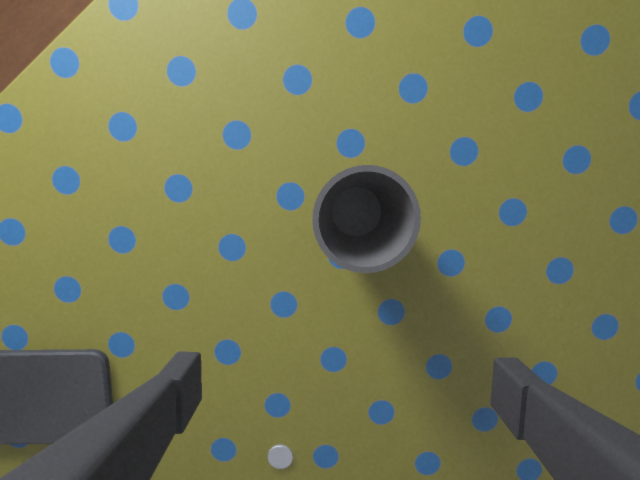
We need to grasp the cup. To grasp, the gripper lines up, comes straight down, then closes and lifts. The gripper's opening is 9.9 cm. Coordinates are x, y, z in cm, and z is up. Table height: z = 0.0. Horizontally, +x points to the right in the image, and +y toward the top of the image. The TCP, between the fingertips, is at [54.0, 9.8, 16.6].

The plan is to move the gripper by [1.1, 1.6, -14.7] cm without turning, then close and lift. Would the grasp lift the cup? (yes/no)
no
